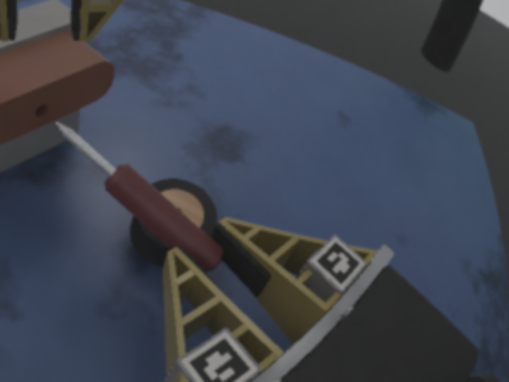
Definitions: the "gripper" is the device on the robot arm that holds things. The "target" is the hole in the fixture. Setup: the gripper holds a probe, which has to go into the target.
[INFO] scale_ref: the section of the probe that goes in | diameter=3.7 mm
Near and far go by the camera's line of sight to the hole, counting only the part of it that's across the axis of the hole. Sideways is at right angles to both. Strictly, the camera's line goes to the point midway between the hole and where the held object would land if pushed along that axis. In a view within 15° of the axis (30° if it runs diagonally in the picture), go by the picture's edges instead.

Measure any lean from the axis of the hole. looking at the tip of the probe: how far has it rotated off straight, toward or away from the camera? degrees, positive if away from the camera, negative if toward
-30.4°

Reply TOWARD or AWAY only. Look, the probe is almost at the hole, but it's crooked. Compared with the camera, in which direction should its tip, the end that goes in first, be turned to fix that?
AWAY

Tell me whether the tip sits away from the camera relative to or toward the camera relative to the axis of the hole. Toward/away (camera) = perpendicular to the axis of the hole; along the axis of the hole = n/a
toward

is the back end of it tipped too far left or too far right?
right

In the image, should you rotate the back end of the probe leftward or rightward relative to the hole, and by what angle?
Leftward, 5.5°
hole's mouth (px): (41, 110)
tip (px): (56, 122)
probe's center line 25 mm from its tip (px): (110, 171)
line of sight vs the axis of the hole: 51.5°
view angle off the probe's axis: 84.7°
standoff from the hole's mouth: 10 mm
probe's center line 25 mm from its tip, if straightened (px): (100, 170)
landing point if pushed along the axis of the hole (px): (41, 106)
